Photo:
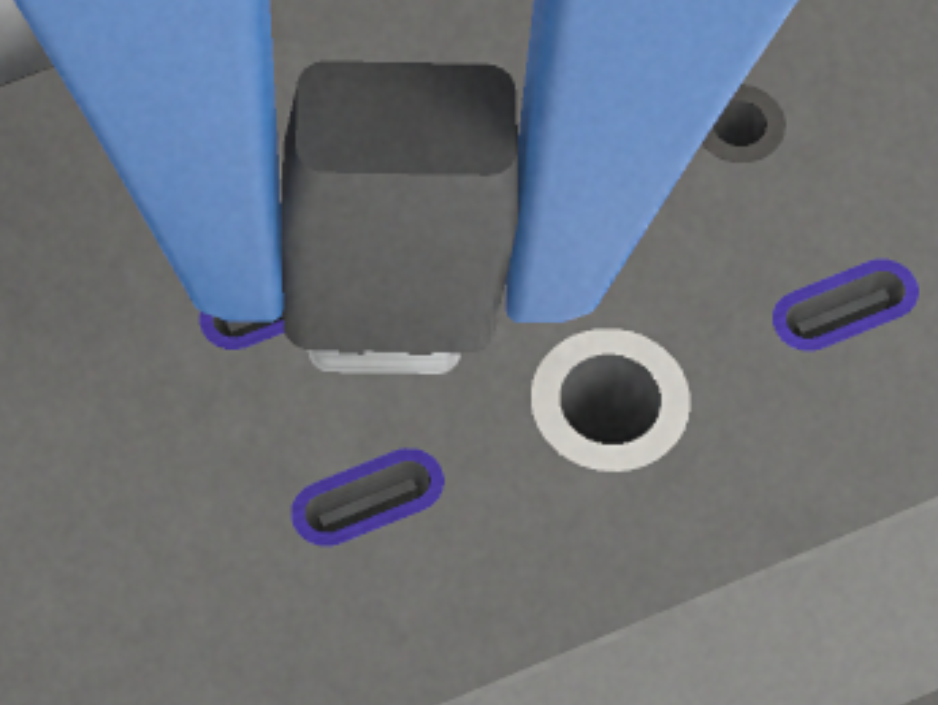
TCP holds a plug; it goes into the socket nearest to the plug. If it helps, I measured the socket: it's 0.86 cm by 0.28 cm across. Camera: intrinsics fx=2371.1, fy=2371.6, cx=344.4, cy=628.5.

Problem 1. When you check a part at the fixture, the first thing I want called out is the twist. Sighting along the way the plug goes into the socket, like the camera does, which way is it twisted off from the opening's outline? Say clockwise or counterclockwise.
clockwise
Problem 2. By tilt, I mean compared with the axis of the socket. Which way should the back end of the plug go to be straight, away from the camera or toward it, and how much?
Away from the camera, 5 degrees.
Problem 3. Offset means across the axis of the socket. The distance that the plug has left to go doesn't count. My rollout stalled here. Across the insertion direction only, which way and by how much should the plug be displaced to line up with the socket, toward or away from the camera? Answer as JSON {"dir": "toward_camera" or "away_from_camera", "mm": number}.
{"dir": "away_from_camera", "mm": 2.5}
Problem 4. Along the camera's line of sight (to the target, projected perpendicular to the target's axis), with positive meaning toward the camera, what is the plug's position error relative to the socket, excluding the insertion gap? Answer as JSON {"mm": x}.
{"mm": 2.5}
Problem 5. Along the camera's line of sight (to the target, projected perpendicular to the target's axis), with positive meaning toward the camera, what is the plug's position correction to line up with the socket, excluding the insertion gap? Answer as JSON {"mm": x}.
{"mm": -2.5}
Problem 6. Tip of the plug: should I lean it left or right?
Right.
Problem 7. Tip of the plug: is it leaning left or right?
Left.
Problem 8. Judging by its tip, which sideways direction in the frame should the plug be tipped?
Right
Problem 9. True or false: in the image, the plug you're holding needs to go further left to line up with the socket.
True
